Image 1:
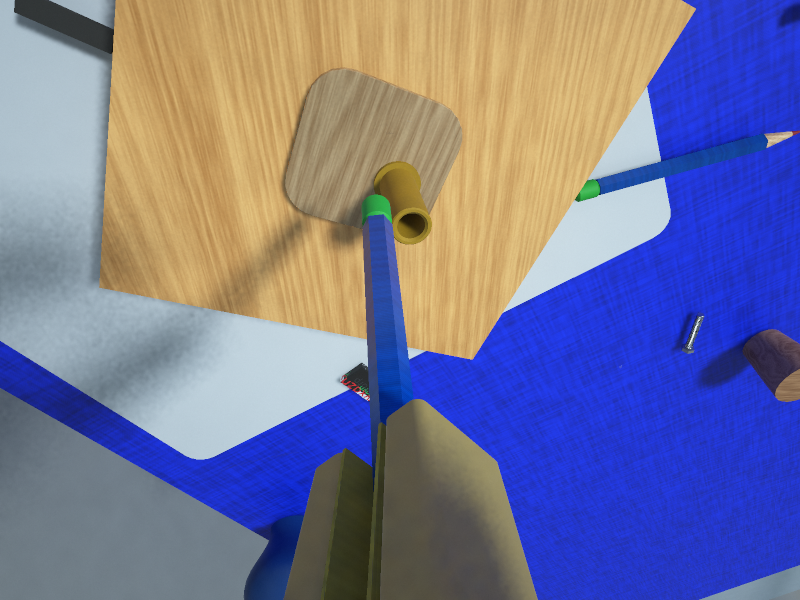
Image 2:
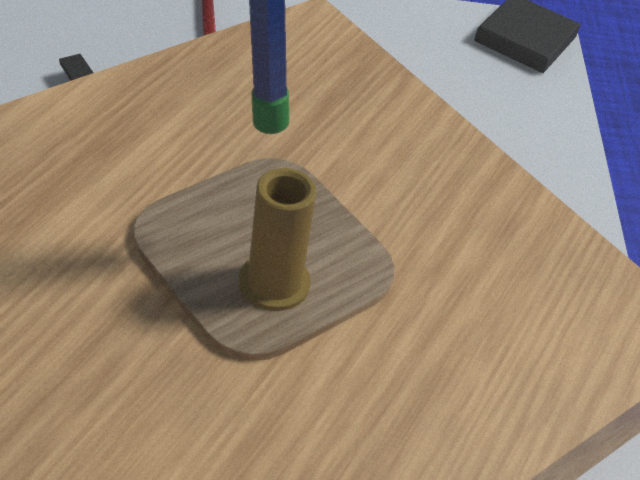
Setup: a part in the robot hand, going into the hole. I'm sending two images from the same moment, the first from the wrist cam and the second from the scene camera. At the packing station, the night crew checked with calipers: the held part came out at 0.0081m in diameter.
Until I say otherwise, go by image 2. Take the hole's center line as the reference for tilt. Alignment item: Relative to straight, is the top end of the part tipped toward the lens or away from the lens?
The top end is tipped 3° toward the lens.

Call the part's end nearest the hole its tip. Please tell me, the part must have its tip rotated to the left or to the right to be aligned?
To the left.

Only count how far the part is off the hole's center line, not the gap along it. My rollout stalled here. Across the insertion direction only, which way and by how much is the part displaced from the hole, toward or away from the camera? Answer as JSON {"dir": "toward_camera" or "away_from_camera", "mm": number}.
{"dir": "away_from_camera", "mm": 14.5}

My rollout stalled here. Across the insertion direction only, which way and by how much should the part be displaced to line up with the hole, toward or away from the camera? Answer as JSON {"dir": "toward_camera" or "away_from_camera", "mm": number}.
{"dir": "toward_camera", "mm": 14.5}

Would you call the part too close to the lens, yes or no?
No

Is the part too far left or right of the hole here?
left

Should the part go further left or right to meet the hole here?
right

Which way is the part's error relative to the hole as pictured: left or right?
Left
